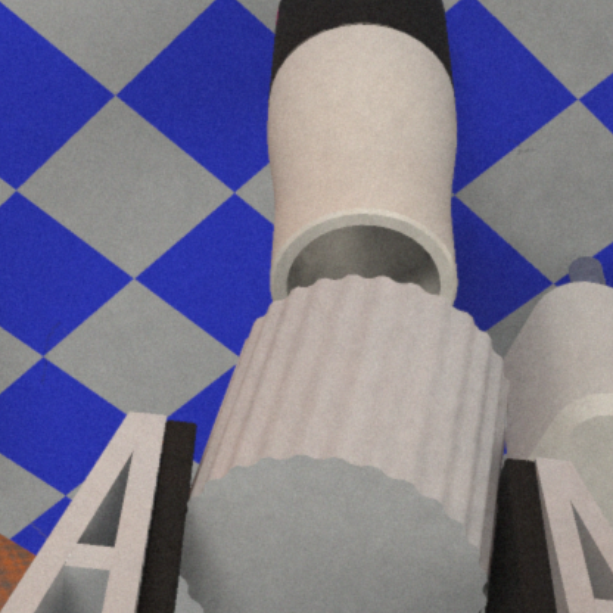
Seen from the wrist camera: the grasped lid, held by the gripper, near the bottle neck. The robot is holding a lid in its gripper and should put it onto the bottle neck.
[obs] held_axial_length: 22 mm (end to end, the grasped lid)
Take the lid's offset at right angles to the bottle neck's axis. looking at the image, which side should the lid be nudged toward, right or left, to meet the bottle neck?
left
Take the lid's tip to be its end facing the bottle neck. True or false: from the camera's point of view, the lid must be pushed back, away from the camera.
False
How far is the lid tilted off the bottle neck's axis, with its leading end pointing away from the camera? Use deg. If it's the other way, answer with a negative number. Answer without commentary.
+3
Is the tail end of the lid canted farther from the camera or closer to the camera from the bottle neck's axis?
closer
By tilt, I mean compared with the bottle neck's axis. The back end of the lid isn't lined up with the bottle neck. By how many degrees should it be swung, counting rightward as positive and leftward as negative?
+9°
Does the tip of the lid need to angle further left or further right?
Further left
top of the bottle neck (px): (363, 288)
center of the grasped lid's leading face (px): (373, 386)
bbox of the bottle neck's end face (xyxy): [270, 210, 456, 358]
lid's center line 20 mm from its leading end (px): (333, 550)
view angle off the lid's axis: 40°
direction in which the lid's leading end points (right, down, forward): [0.19, -0.57, 0.80]
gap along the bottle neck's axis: 12 mm
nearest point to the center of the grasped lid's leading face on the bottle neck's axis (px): (364, 372)
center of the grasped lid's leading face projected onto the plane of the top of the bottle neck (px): (371, 301)
